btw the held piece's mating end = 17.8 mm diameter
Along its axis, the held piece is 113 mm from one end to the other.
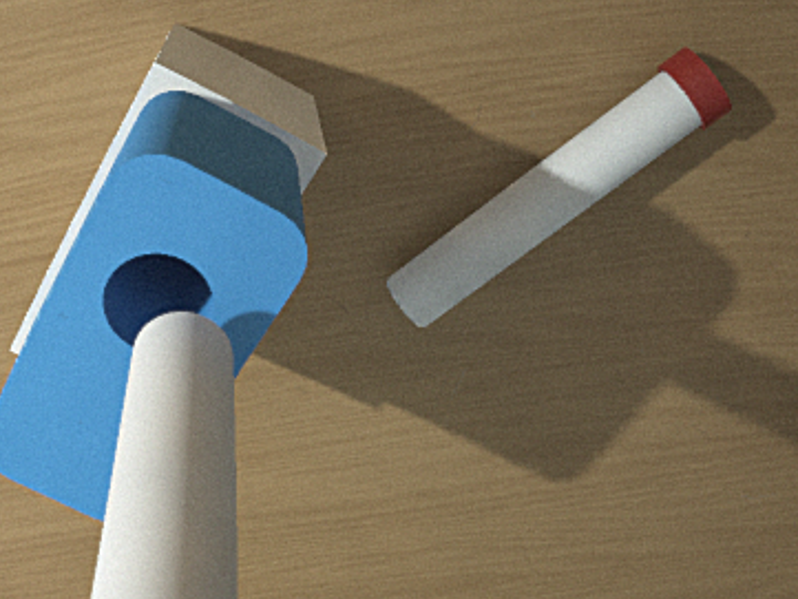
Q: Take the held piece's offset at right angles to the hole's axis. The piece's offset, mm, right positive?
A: 6 mm
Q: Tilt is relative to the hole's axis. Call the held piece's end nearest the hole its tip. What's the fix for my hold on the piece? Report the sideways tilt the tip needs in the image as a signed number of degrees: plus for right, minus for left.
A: 2.3°
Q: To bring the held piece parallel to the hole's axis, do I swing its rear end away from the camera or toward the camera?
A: away
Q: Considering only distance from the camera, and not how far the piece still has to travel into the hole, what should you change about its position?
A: Move it closer to the camera
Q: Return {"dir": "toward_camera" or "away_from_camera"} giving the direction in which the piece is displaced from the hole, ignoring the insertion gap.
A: {"dir": "away_from_camera"}
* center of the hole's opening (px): (158, 304)
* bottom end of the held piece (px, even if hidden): (183, 354)
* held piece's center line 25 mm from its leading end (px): (178, 425)
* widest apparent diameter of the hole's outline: 112 px
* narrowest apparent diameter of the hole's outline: 99 px
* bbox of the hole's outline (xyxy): [102, 253, 213, 353]
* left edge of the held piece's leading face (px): (138, 347)
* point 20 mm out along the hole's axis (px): (146, 354)
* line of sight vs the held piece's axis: 26.1°
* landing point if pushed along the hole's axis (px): (186, 331)
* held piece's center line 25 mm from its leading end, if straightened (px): (171, 428)
